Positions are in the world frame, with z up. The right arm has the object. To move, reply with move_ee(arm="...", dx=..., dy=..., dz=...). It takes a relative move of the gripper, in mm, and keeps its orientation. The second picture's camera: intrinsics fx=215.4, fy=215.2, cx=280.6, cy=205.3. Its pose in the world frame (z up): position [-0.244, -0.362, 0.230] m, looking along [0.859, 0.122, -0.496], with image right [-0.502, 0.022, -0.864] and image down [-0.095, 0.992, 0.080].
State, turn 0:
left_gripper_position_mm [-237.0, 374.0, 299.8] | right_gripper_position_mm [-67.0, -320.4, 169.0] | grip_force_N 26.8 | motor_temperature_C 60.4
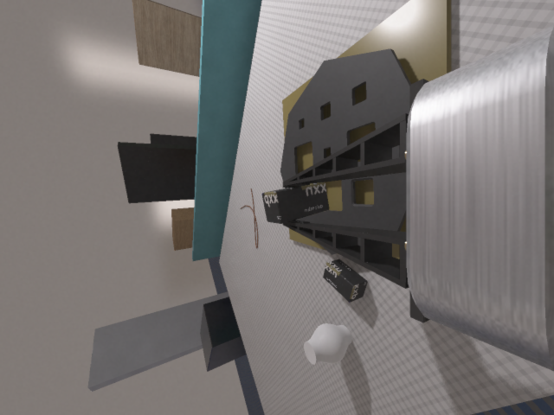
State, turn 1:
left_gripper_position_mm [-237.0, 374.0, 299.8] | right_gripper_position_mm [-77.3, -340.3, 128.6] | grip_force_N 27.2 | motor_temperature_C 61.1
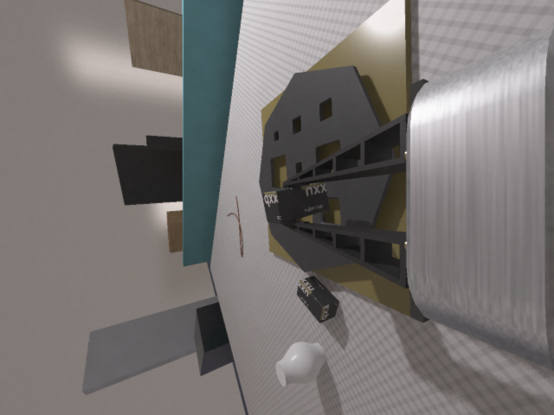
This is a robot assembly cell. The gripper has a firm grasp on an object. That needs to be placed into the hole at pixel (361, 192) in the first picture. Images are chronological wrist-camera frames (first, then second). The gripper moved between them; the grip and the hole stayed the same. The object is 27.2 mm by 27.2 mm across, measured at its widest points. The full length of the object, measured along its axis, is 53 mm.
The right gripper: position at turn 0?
[-67.0, -320.4, 169.0]
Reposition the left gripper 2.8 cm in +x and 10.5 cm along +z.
move_ee(arm="left", dx=28.0, dy=0.0, dz=105.0)
